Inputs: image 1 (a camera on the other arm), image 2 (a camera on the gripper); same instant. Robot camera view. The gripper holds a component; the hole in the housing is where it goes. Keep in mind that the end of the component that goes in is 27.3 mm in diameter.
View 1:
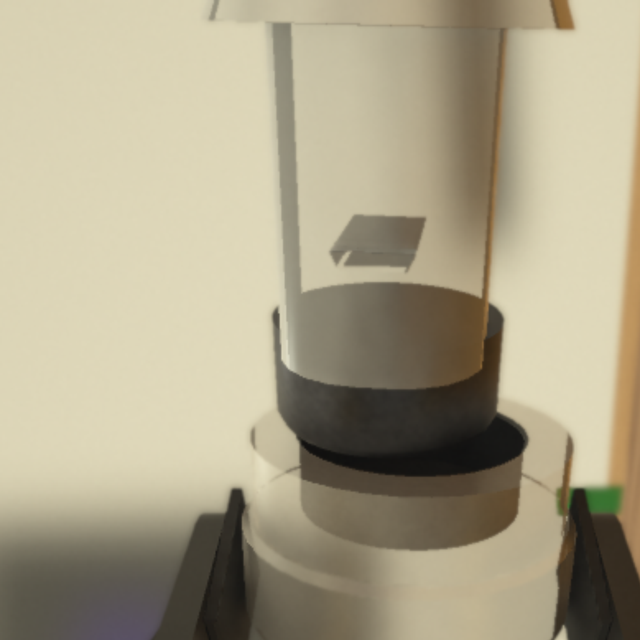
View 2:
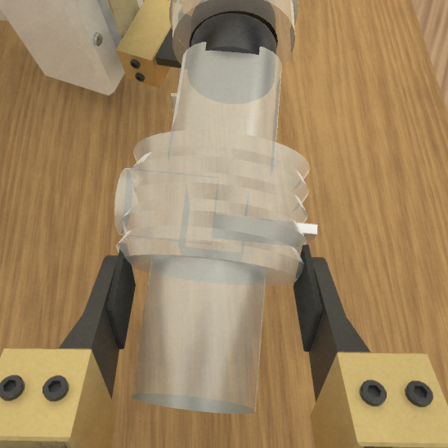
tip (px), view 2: [234, 45]
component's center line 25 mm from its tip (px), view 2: [226, 113]
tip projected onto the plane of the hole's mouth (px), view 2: [234, 39]
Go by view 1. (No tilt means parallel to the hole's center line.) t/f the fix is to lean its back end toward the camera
false
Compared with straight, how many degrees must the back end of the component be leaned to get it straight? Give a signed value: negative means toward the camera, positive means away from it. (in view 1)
+6°
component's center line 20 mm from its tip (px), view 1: [389, 248]
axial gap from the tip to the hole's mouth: 2.5 mm
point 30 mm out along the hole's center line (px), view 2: [233, 126]
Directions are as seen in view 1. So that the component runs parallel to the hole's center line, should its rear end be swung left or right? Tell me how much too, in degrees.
0°
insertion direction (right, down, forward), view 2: [0.01, -0.96, 0.29]
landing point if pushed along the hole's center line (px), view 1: [387, 429]
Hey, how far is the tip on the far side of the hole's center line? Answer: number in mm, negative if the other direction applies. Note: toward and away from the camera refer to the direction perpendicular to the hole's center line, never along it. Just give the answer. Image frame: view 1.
0.4
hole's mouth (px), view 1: [412, 431]
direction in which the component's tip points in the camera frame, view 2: [0.11, -0.95, 0.28]
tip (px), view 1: [387, 410]
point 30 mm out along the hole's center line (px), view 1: [420, 176]
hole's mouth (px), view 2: [233, 46]
